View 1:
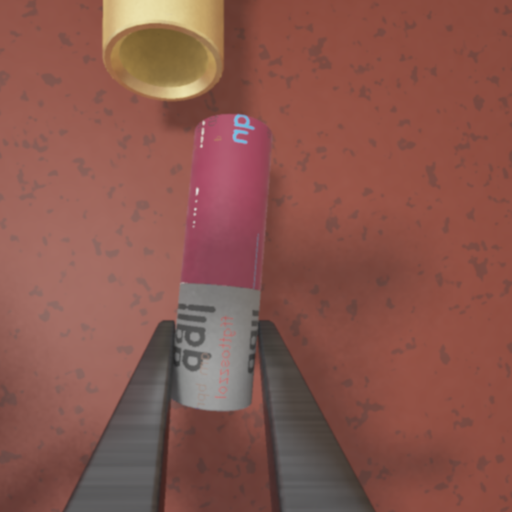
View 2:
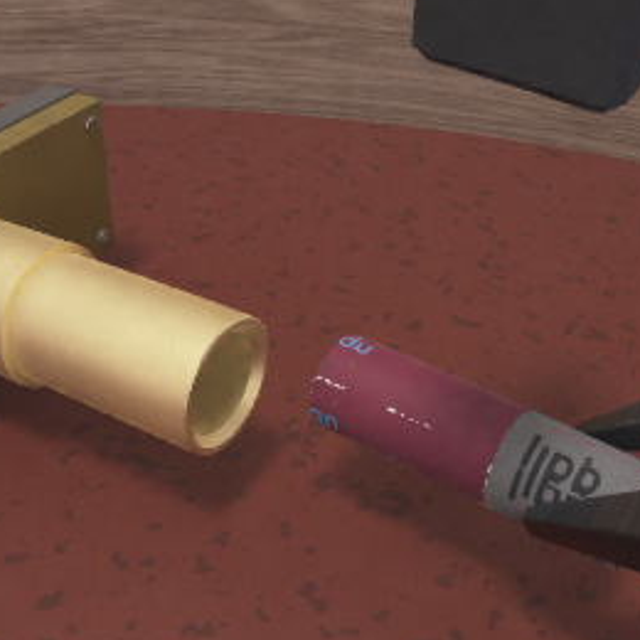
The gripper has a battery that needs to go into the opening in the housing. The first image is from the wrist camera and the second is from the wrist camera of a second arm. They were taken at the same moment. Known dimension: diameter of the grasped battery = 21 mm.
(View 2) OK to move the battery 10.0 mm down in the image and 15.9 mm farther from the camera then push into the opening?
Not yet. That move goes the wrong way. Tilt the battery's tail end 2 deg up in the image and 5 deg farther from the camera, pivoting on its tip. Shift the battery 10.0 mm down in the image and 15.9 mm closer to the camera. Then guide it straight in.
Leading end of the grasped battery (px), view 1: x=233, y=135
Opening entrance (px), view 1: x=164, y=68
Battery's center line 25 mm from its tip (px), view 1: x=225, y=225
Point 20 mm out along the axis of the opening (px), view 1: x=164, y=145
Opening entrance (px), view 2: x=229, y=387
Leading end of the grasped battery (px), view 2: x=337, y=379
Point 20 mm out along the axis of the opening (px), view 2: x=313, y=422
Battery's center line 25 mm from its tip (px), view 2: x=438, y=425
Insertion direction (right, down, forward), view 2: [-0.86, -0.40, 0.32]
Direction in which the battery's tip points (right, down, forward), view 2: [-0.81, -0.44, 0.40]
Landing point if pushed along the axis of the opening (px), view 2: x=278, y=356
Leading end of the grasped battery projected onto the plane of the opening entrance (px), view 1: x=233, y=80
